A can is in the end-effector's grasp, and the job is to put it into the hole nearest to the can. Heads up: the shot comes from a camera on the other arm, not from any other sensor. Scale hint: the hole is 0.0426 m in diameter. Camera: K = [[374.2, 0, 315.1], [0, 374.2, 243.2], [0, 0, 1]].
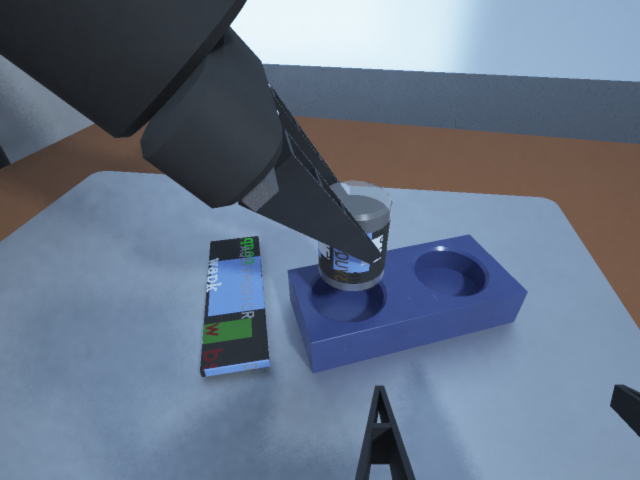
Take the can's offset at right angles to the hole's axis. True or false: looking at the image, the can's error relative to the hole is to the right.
True

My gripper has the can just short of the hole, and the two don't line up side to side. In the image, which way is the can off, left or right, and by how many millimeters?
Right, 1.6 mm

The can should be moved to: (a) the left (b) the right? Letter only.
a
